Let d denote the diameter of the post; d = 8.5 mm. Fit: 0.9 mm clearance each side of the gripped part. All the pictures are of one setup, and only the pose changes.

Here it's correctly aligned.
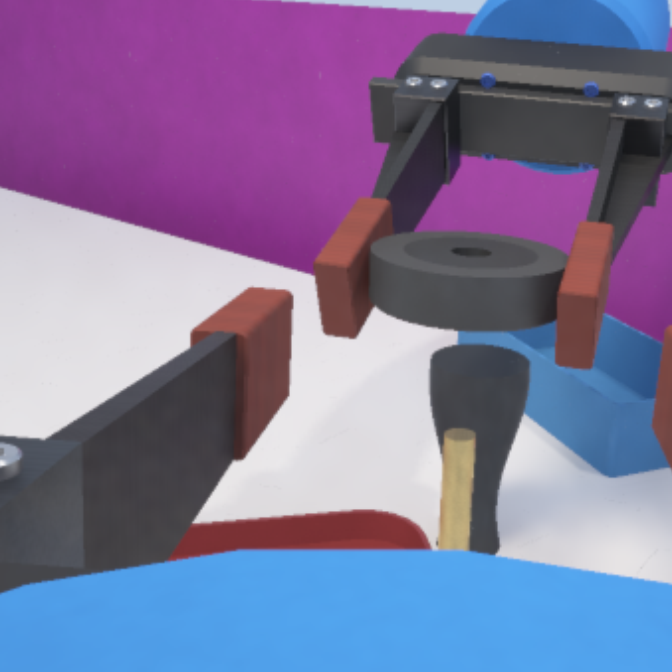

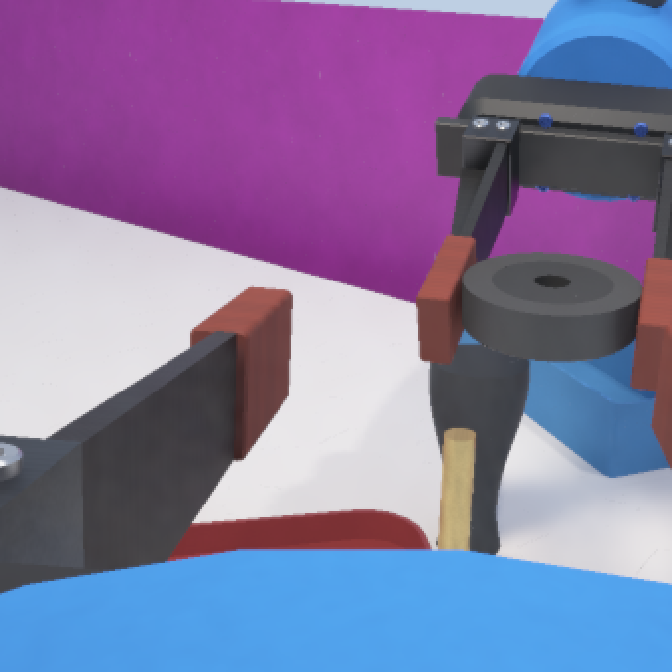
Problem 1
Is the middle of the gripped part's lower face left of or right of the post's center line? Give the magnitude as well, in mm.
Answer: right, 22.1 mm

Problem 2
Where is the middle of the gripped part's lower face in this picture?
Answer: (549, 325)

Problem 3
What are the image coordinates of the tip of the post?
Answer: (460, 434)

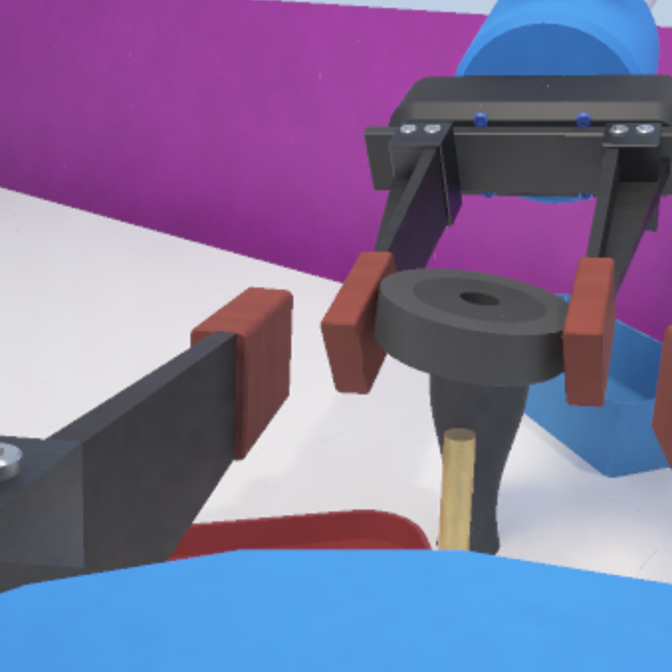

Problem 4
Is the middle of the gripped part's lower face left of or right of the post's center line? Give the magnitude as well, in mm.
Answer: right, 1.6 mm

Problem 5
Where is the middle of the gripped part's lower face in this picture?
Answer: (471, 347)

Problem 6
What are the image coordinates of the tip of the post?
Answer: (460, 434)

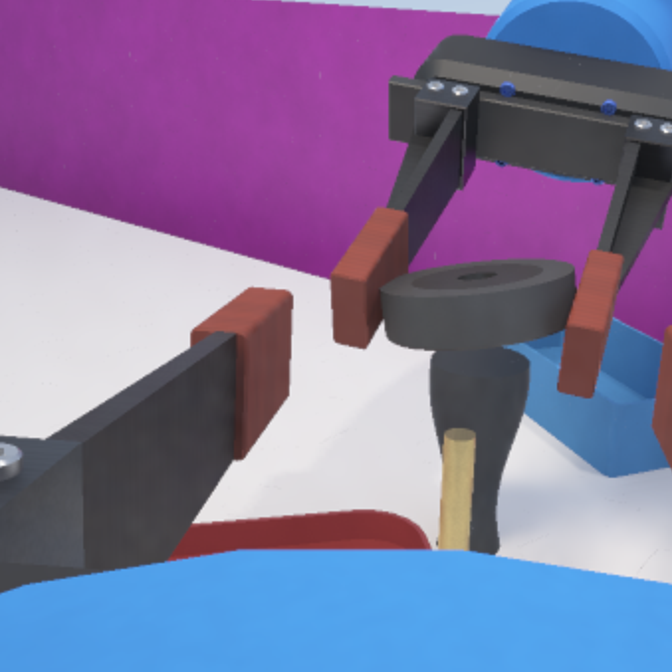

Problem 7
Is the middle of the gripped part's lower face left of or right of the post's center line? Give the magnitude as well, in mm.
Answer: right, 4.1 mm

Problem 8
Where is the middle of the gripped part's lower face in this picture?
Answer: (482, 326)

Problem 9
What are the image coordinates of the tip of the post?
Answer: (460, 434)

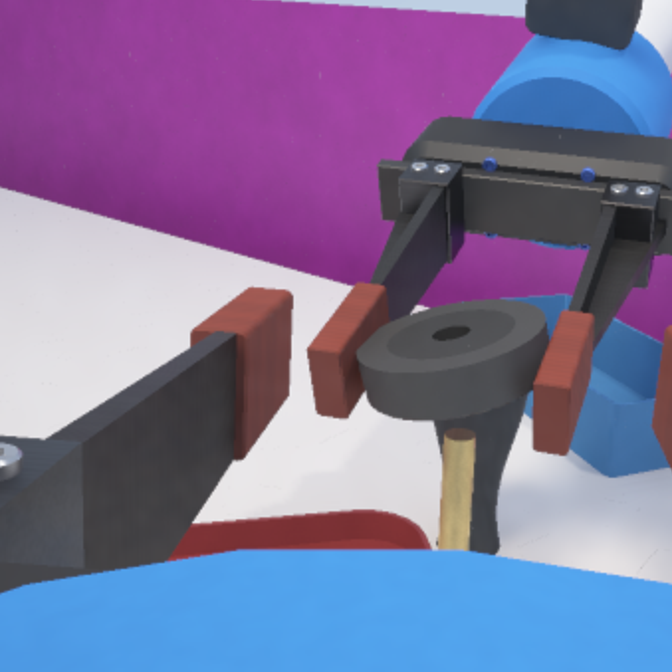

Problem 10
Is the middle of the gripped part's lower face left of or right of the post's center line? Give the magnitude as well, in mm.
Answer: left, 0.7 mm

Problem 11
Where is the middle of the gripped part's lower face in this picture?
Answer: (460, 379)

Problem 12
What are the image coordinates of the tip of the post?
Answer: (460, 434)

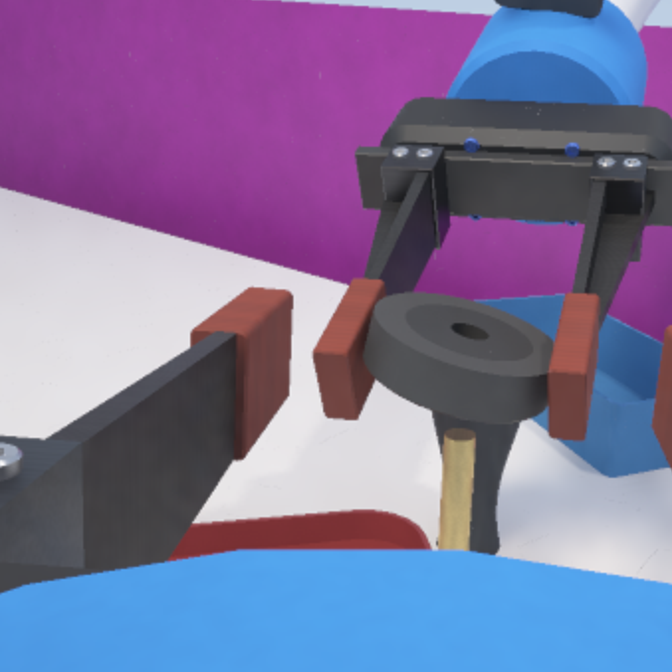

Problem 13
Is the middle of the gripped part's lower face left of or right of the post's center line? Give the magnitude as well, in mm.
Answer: left, 1.8 mm

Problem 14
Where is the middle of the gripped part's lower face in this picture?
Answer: (456, 377)

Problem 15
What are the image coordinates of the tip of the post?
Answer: (460, 434)

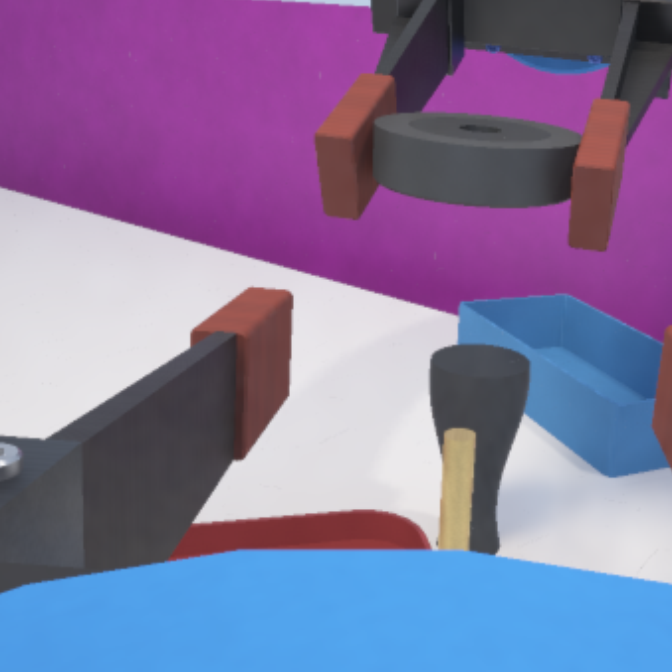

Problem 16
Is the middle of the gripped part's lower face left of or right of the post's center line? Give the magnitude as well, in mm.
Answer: right, 0.2 mm

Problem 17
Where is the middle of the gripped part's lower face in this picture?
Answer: (476, 183)

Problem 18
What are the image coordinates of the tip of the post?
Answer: (460, 434)

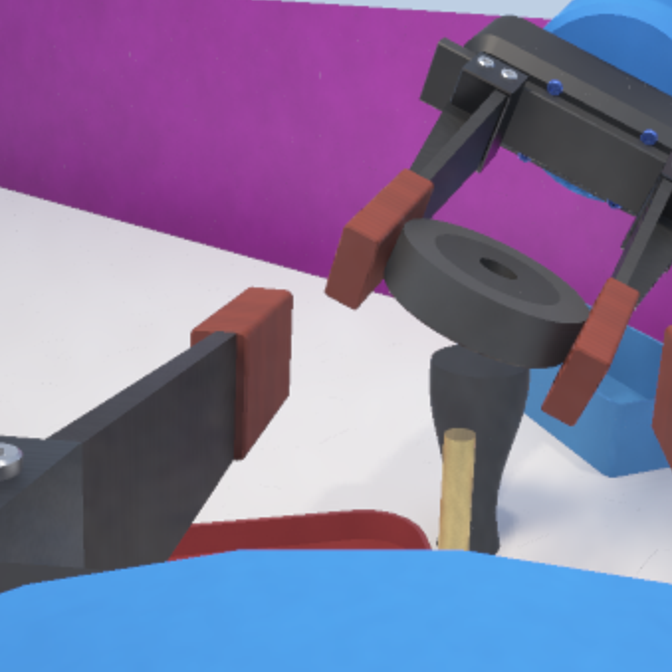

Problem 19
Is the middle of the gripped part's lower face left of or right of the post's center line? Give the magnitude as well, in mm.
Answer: right, 2.0 mm

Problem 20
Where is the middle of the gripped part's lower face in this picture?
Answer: (475, 314)

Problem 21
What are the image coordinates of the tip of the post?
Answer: (460, 434)
